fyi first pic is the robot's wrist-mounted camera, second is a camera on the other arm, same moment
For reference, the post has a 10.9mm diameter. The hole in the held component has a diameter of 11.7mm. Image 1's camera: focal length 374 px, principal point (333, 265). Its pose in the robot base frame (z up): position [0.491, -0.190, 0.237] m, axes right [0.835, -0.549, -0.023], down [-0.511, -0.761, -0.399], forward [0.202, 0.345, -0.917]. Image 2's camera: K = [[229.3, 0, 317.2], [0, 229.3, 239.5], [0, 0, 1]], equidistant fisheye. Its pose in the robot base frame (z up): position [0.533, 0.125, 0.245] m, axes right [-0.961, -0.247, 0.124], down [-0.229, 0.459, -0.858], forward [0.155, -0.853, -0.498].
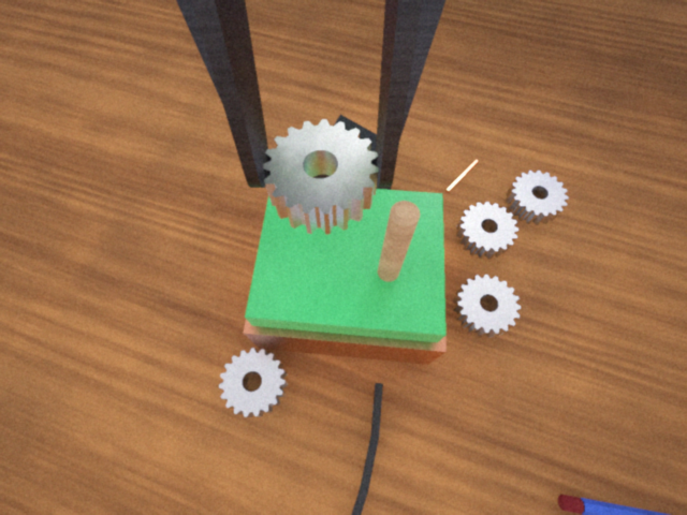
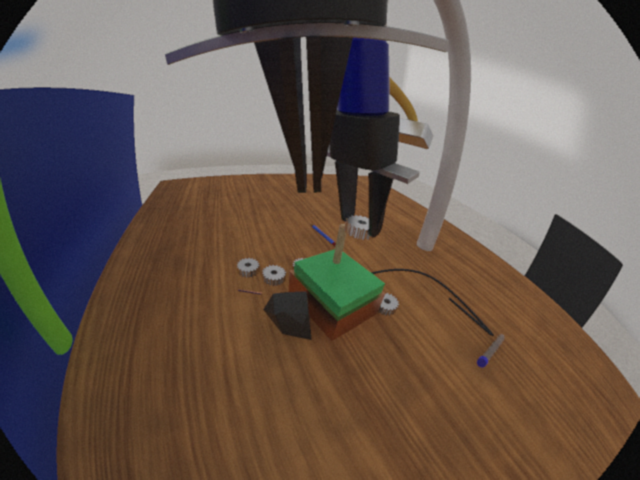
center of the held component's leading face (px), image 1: (322, 187)
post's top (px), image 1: (405, 210)
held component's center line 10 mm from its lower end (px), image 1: (321, 170)
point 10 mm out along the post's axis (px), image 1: (410, 195)
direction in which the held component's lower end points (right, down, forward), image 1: [0.03, 0.40, 0.92]
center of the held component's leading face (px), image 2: (359, 232)
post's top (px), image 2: (343, 225)
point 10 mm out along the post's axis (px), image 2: (345, 218)
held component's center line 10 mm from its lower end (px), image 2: (361, 224)
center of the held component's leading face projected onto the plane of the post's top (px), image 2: (358, 236)
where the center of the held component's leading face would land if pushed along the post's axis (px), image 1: (323, 197)
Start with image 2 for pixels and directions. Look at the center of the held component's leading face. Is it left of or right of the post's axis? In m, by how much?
right, 0.021 m
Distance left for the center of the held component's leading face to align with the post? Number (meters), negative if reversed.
0.021
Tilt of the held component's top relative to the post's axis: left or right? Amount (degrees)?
0°
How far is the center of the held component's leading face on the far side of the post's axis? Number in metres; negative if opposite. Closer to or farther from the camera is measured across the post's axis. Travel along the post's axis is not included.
-0.022
